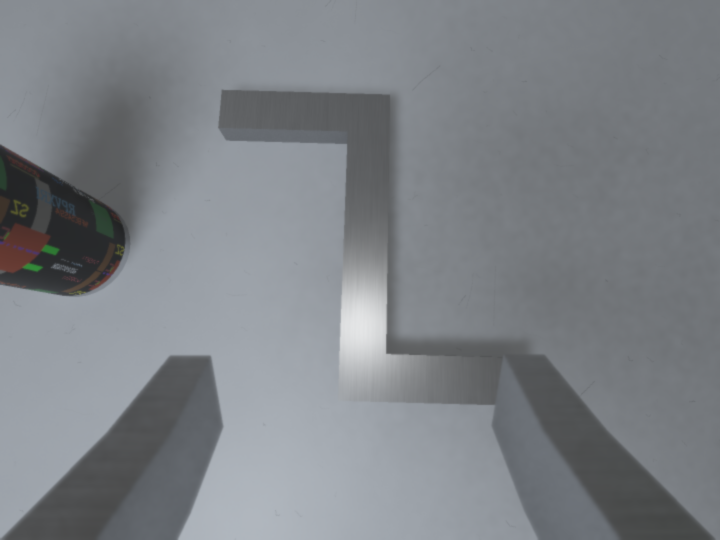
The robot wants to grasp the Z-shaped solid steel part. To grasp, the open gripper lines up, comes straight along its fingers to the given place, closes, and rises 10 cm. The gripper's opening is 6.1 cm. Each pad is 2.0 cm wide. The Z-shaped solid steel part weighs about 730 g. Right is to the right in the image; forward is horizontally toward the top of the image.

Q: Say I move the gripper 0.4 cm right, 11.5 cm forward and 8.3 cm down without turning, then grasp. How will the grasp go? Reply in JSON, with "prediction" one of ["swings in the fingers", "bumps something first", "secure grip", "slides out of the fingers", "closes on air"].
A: {"prediction": "closes on air"}

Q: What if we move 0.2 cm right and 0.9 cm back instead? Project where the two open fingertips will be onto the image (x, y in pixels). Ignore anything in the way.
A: [224, 435] and [508, 434]
